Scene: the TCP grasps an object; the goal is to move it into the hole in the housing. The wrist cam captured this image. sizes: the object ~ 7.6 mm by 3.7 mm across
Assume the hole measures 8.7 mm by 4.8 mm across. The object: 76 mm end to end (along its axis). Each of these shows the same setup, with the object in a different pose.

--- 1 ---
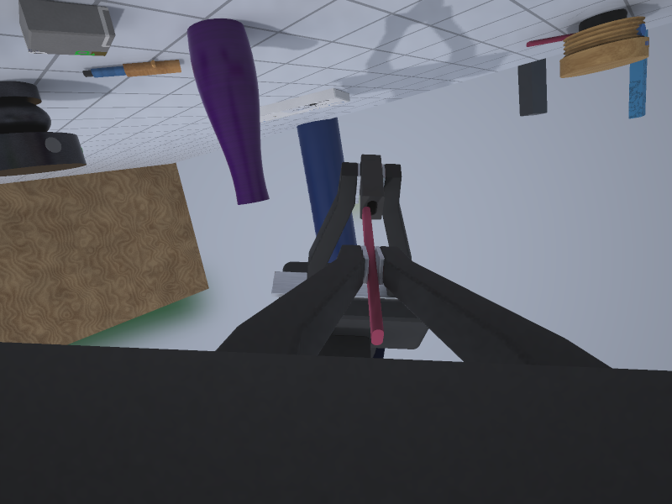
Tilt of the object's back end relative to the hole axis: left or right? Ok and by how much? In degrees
2 deg right
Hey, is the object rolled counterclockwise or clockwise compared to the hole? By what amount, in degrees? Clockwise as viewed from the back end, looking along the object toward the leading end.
0 deg
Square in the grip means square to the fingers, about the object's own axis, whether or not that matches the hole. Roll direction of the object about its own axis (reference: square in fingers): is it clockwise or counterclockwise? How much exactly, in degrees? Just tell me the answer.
0 deg
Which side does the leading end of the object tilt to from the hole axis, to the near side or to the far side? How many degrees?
9 deg to the far side
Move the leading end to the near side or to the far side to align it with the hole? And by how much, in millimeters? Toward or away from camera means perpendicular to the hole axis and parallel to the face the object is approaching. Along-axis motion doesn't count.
1.7 mm to the near side
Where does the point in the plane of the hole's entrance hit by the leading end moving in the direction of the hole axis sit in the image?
x=366, y=211
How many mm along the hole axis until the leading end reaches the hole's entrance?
1.6 mm

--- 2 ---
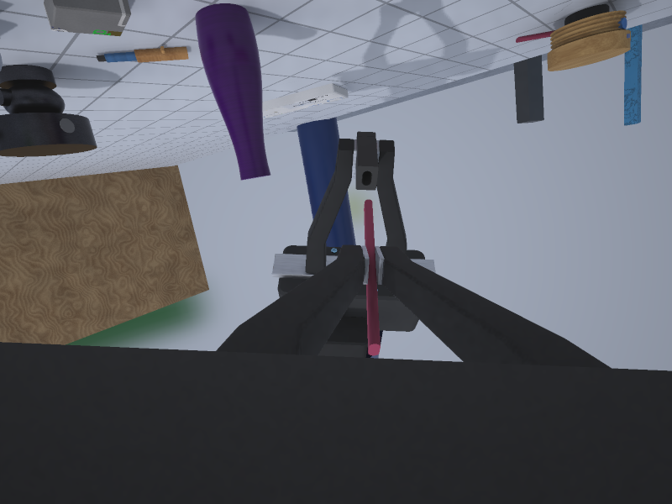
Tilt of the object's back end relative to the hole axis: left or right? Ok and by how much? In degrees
0 deg
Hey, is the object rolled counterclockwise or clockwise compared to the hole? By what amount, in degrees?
0 deg
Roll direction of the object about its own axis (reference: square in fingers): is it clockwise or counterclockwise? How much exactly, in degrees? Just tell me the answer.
0 deg
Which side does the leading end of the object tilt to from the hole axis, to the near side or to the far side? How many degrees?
0 deg
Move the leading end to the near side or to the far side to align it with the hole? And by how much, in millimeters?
0.0 mm
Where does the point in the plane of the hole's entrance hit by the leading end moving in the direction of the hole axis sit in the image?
x=366, y=178
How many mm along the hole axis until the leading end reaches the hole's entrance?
22.4 mm

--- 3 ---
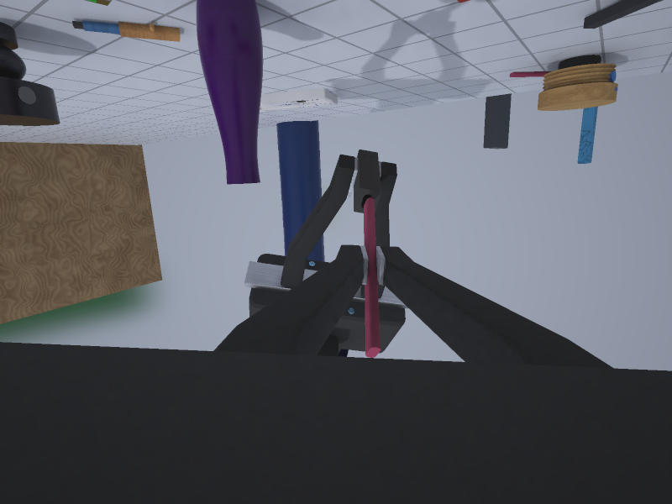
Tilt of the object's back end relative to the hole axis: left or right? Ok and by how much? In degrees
1 deg left
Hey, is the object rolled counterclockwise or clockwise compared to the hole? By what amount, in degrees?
4 deg clockwise
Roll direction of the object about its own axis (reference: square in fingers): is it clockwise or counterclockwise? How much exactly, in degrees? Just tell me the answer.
13 deg clockwise
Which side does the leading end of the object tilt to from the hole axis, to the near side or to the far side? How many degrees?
2 deg to the near side
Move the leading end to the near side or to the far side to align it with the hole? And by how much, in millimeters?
2.3 mm to the far side
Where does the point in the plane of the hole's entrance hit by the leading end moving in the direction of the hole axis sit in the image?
x=368, y=198
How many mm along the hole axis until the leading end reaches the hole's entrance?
4.6 mm

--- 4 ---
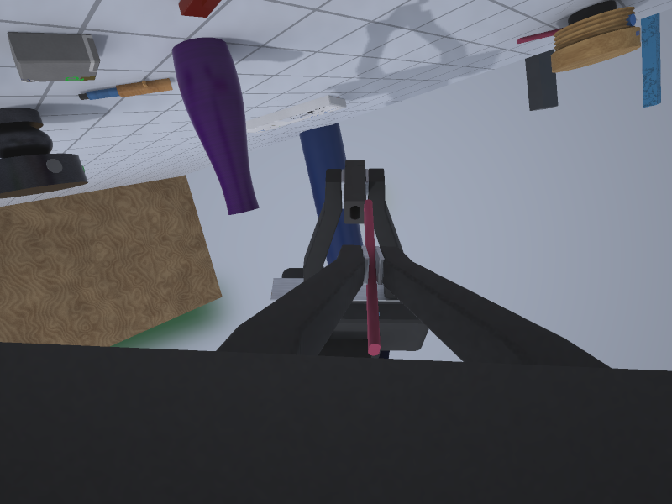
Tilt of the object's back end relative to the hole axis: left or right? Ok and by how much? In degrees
0 deg
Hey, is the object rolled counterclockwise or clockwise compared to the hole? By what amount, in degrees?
3 deg clockwise
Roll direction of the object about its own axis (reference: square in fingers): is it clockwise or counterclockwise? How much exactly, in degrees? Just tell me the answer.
0 deg
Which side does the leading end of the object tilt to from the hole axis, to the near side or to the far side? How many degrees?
1 deg to the far side
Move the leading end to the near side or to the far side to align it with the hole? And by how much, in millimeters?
6.0 mm to the far side
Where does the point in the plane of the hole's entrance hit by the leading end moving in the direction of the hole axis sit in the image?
x=367, y=202
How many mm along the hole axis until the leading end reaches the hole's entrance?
2.1 mm

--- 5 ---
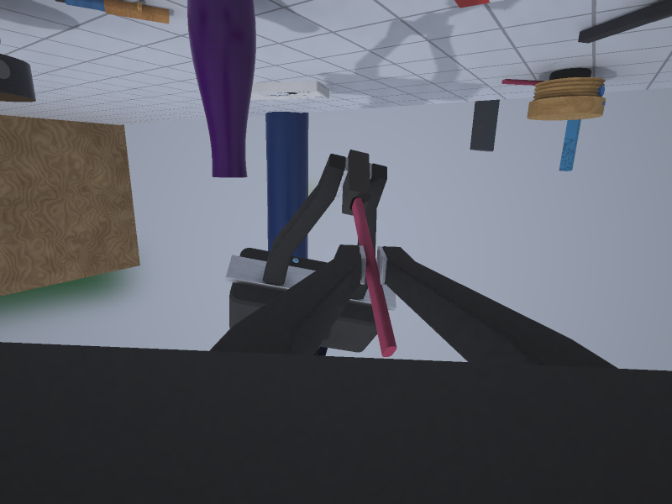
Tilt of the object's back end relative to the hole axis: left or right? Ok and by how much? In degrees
8 deg right
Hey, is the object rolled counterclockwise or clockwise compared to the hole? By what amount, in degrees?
0 deg
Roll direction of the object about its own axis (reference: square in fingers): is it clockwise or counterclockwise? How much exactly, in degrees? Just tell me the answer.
13 deg clockwise
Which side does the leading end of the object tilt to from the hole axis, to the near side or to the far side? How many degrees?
2 deg to the near side
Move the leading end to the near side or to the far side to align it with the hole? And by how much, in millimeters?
1.4 mm to the far side
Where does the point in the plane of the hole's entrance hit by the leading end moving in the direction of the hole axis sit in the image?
x=356, y=201
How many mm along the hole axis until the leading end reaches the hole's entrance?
1.6 mm

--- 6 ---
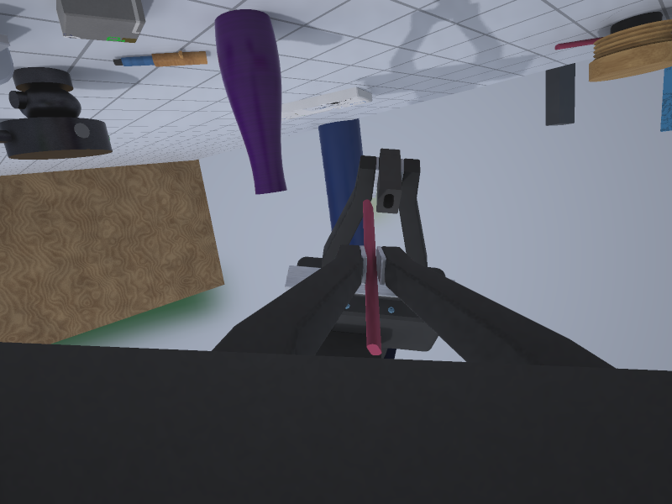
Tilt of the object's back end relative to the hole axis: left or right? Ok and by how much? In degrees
4 deg right
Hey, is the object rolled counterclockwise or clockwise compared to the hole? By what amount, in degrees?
23 deg counterclockwise
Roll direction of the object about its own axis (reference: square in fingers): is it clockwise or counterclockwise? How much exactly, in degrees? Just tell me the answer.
23 deg counterclockwise
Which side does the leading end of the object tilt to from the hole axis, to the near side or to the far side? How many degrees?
0 deg
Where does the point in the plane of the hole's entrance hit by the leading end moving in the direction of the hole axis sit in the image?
x=368, y=200
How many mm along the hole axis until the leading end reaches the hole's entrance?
4.1 mm

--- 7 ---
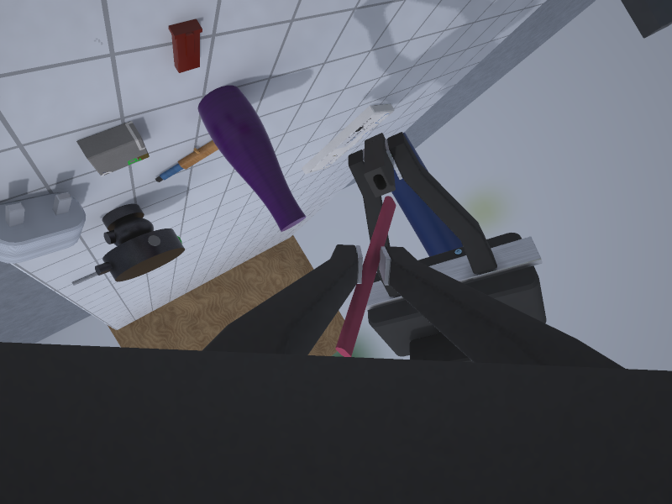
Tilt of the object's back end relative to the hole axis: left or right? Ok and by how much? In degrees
15 deg left
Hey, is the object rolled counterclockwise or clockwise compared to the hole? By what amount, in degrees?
2 deg counterclockwise
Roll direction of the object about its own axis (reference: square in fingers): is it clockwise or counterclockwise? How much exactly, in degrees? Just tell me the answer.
32 deg counterclockwise
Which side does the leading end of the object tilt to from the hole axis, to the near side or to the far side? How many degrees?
9 deg to the near side
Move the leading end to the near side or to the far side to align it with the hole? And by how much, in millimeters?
5.0 mm to the near side
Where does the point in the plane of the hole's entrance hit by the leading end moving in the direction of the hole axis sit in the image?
x=389, y=190
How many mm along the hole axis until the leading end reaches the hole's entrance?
9.8 mm

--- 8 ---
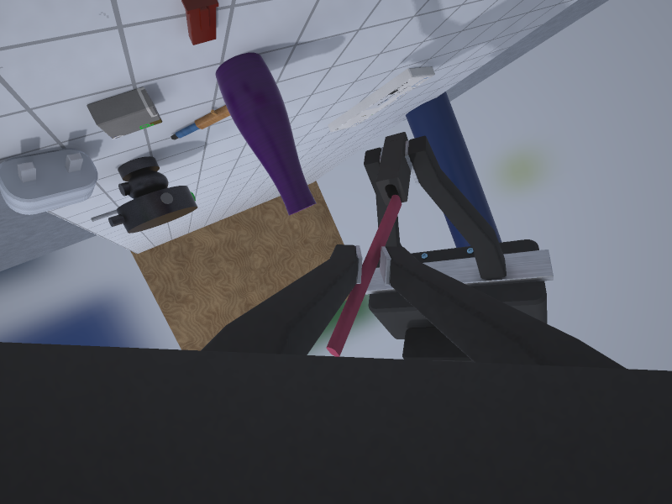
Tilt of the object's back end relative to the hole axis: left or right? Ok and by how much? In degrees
11 deg left
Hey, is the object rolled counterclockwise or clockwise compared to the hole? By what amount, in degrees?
5 deg clockwise
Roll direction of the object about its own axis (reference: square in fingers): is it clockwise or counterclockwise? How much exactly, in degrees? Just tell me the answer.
22 deg counterclockwise
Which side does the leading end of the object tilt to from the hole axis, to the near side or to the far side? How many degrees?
6 deg to the near side
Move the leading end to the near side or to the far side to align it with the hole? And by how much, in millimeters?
4.1 mm to the near side
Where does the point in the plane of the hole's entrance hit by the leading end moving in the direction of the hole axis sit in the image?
x=397, y=199
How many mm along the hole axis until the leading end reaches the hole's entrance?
0.8 mm
